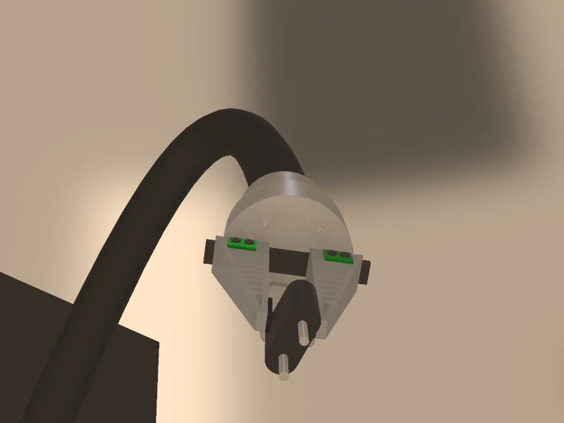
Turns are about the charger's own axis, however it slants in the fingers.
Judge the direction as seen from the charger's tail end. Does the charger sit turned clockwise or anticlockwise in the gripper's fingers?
Anticlockwise
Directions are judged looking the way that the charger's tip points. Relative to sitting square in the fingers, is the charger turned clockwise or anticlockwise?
Anticlockwise
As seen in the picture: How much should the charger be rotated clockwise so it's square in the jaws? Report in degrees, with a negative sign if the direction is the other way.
-20
